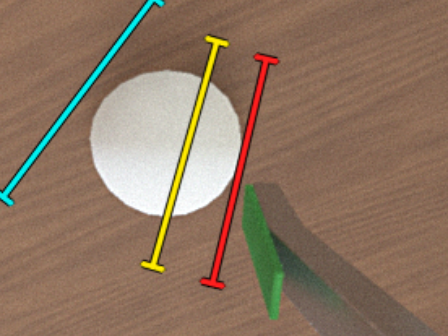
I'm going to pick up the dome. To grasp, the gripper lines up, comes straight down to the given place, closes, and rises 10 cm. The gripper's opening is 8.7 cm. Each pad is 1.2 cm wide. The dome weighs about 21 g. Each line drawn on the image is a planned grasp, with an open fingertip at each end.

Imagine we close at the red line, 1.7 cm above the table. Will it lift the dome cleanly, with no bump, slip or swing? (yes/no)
no
